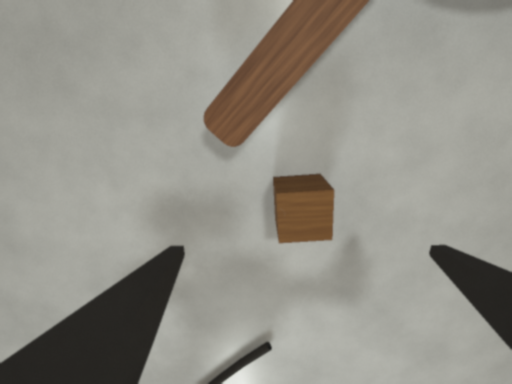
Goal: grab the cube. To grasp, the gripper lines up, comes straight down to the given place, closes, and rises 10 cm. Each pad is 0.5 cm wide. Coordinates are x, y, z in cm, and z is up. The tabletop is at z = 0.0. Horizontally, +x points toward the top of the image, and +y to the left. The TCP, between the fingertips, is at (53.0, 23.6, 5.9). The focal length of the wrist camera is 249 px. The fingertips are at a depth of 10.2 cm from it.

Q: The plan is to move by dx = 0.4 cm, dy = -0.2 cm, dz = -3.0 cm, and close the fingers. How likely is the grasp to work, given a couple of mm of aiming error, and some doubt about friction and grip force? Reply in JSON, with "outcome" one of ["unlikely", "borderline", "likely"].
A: {"outcome": "borderline"}
